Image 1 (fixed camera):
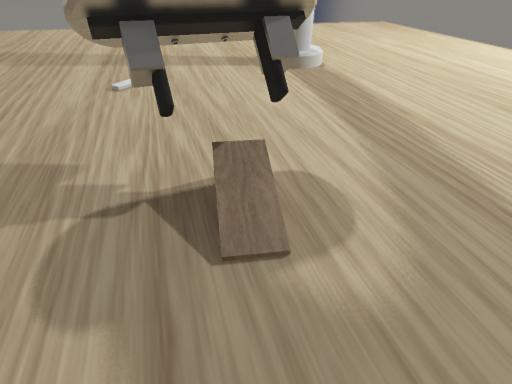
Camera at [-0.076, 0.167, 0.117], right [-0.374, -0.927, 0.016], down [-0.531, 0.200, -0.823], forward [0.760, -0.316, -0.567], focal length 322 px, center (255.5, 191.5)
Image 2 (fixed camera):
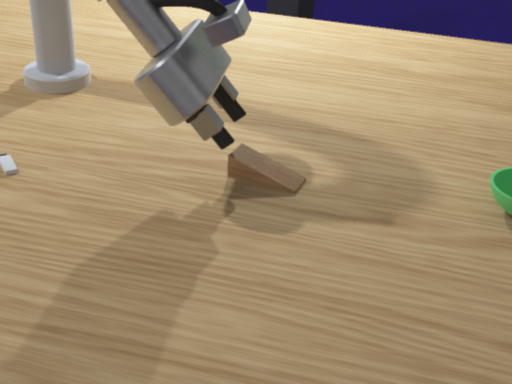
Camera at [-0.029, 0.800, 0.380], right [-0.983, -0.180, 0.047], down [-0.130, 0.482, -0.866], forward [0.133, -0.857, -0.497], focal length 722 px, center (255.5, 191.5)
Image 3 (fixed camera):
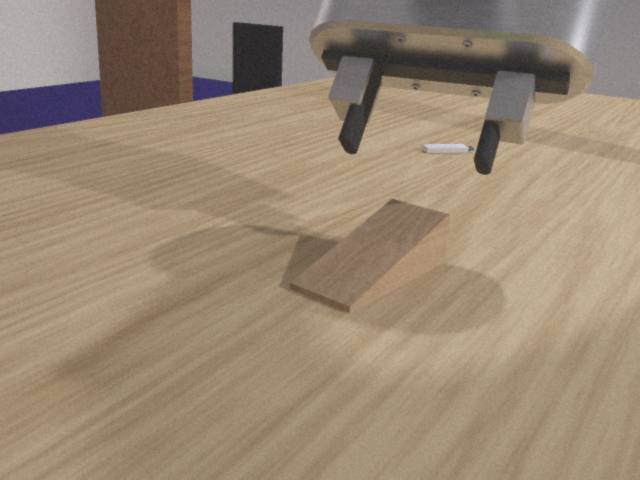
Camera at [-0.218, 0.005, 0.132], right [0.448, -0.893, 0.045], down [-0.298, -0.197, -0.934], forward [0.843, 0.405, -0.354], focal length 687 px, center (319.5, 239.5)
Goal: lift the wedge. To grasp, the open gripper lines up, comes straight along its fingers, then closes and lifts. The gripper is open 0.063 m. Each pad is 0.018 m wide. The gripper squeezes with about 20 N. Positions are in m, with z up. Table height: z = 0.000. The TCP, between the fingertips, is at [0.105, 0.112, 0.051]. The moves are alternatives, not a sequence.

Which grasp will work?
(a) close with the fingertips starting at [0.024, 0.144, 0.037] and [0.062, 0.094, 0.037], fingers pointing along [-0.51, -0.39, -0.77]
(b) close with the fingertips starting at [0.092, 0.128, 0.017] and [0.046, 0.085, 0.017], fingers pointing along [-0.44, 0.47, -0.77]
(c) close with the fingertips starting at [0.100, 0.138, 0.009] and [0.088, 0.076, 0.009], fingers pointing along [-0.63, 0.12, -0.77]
(c)

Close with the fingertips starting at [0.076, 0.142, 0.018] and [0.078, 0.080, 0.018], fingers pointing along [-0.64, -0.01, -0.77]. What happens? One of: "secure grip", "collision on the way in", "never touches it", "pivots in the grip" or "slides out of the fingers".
secure grip

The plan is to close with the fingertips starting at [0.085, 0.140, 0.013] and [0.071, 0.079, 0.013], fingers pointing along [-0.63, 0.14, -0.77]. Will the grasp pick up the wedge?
Yes

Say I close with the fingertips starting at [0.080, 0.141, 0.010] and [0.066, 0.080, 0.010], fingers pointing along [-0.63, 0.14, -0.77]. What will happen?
It's held firmly, and lifts cleanly.

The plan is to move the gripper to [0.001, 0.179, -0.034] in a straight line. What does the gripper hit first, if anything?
The wedge

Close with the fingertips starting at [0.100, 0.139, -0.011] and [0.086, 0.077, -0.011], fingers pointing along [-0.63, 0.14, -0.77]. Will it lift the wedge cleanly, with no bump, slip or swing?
No

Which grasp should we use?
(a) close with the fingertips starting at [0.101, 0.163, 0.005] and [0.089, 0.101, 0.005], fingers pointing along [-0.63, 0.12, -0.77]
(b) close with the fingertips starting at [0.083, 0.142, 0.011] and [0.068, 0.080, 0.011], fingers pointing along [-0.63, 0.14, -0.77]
(b)

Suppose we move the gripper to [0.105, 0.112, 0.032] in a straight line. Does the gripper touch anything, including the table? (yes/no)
no

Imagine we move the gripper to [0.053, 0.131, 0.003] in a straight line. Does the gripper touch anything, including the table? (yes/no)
yes

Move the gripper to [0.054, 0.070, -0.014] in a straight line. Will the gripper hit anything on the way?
Yes
